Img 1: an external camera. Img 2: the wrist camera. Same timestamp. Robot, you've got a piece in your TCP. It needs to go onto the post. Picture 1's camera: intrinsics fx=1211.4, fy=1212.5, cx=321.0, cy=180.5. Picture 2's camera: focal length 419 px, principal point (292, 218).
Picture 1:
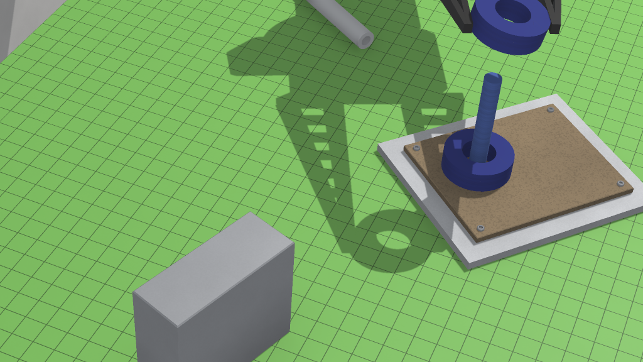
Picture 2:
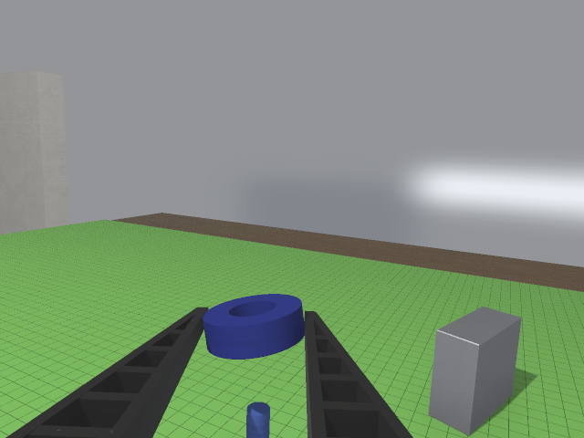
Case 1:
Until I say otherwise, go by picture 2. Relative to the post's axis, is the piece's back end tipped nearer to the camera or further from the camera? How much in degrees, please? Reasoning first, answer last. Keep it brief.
If it were straight, the piece would be seen about 65° from end-on
It's seen about 70° from end-on
Its back end leans 70 - 65 = 5° further from the camera, so its leading end points nearer to the camera
So: 5° further
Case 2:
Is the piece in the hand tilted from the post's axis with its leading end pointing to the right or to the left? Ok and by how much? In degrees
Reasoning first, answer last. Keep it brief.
Leading end at (256, 338)
10 mm back along its center line: (253, 314)
If it were straight, that would be at (257, 315)
The difference has a component of 3.8 px to the left
At about 2.45 px/mm, that's 3.8 / 2.45 = 1.6 mm
Its back end leans asin(1.6 / 10) = 9° that way, so its leading end points to the right
So: 9° right
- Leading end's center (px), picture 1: (505, 29)
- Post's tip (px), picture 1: (493, 77)
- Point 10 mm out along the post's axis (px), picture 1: (496, 63)
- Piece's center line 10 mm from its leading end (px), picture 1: (511, 15)
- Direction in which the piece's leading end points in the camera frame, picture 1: [-0.22, 0.68, 0.70]
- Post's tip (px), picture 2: (258, 408)
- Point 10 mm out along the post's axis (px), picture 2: (259, 386)
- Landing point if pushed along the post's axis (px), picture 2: (255, 408)
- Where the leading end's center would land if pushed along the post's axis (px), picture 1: (495, 77)
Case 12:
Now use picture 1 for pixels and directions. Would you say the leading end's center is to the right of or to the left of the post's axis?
Right
